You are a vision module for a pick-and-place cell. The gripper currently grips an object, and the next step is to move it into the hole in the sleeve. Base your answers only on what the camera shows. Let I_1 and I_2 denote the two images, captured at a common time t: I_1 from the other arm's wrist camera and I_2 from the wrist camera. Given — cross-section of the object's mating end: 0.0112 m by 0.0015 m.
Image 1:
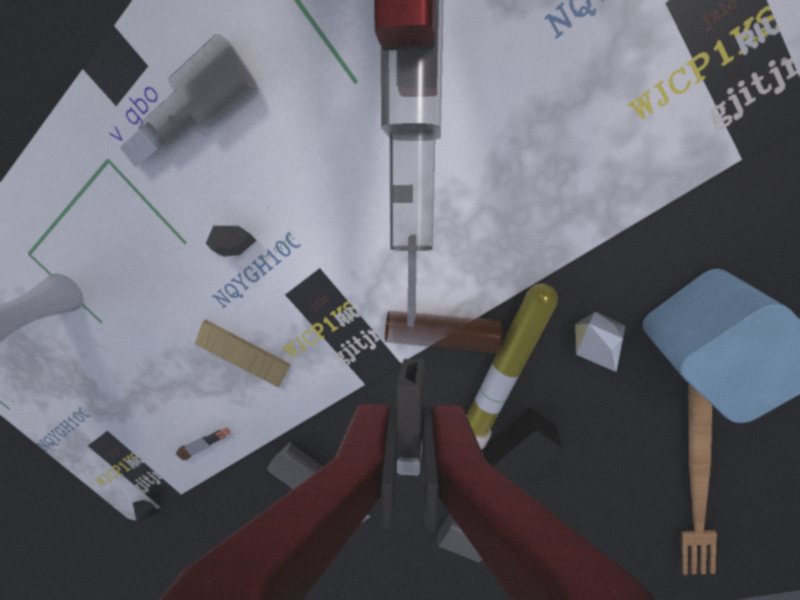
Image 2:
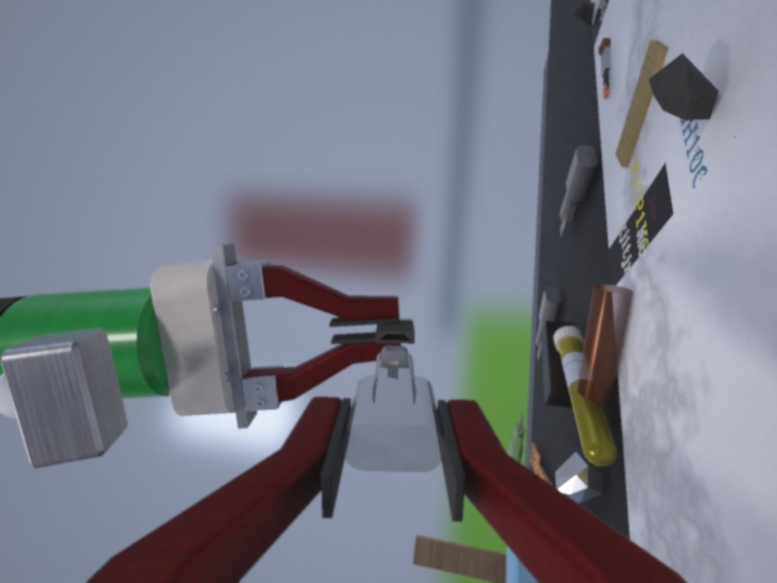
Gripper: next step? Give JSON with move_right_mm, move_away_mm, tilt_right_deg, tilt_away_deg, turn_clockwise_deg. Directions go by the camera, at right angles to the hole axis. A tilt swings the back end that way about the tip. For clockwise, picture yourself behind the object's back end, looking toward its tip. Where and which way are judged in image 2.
{"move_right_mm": 0.0, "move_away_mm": 0.0, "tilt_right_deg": 0, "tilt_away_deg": 0, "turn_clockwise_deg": 0}
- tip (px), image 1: [411, 321]
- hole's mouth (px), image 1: [411, 371]
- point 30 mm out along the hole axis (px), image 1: [412, 259]
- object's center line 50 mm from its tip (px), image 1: [413, 114]
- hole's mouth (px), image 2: [395, 337]
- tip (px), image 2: [394, 347]
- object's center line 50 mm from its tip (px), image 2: [394, 400]
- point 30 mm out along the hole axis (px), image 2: [394, 360]
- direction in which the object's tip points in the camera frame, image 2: [0.02, -0.20, 0.98]
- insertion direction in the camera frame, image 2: [0.02, -0.20, 0.98]
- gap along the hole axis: 13.9 mm
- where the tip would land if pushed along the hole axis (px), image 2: [395, 337]
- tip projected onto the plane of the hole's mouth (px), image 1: [411, 371]
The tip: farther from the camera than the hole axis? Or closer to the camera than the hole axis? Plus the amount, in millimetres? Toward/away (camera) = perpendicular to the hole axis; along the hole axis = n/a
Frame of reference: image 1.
0.0 mm
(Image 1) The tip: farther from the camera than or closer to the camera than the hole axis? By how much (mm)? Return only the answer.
0.0 mm
